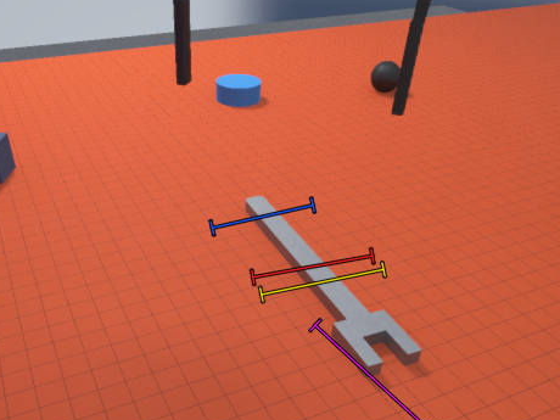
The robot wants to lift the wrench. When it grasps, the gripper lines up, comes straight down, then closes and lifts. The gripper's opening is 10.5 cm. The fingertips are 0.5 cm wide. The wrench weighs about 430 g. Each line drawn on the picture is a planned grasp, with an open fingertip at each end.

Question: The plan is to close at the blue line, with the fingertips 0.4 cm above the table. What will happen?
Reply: It swings in the fingers, since they grip too far from its center of mass.
